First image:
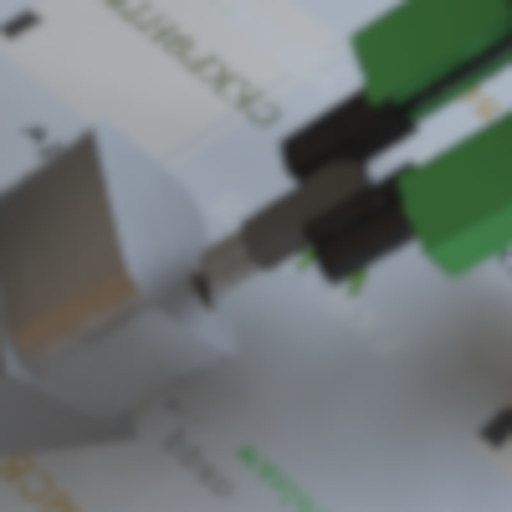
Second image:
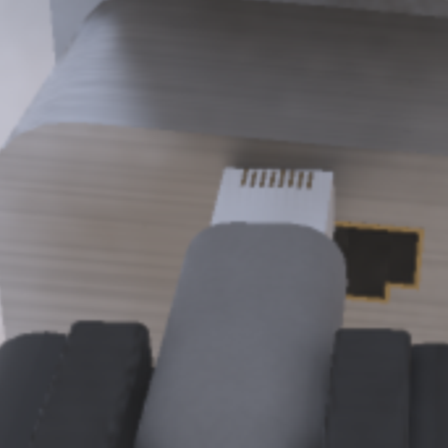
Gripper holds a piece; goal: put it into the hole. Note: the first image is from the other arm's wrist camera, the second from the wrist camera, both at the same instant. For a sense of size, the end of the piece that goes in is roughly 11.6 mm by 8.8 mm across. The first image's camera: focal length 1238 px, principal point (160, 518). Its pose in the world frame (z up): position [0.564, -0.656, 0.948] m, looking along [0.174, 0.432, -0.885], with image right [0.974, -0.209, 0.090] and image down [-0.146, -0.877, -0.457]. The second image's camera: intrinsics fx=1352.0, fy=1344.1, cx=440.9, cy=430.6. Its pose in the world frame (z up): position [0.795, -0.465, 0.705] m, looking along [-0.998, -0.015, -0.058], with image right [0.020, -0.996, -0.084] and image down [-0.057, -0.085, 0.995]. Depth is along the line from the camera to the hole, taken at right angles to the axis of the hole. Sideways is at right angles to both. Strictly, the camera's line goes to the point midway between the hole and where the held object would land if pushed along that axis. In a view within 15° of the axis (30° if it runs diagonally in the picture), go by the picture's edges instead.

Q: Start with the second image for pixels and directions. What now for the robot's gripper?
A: Tilt the piece's rear end 2 degrees to the left and 2 degrees nearer to the camera, pivoting on its tip. Turn it 3 degrees clockwise, as seen from its rear end. Shift the piece 0.010 m to the right and 0.005 m further from the camera. Then guide it straight in.
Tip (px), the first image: (210, 273)
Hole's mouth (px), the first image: (203, 291)
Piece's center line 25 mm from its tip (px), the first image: (284, 228)
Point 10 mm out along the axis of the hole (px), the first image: (233, 273)
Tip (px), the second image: (280, 195)
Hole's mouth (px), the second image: (364, 254)
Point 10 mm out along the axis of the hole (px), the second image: (357, 302)
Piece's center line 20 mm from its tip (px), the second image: (261, 300)
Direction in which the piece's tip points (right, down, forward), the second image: [0.00, -0.65, 0.76]
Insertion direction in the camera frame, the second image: [0.03, -0.61, 0.79]
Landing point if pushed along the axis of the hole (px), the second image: (281, 193)
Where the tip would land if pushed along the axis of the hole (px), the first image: (209, 273)
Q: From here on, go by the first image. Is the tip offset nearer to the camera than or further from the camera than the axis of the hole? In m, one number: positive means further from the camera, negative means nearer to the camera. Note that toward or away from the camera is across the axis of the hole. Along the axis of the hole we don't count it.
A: 0.011
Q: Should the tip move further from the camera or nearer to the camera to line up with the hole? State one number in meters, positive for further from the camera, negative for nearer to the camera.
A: -0.011
